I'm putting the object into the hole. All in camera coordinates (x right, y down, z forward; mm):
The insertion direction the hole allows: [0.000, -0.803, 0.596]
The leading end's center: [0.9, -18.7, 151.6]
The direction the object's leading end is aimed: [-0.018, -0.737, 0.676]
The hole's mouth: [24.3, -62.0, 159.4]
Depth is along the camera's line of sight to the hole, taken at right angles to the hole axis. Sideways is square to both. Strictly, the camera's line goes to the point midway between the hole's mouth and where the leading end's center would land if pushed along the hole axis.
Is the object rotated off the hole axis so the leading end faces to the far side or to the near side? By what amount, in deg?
Far side, 6 degrees

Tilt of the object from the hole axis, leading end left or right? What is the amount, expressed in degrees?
Left, 2 degrees

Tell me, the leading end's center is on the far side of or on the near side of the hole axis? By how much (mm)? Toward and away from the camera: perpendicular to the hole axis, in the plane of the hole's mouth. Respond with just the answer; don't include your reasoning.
Far side, 16.5 mm

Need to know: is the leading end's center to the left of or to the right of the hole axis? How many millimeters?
Left, 25.6 mm
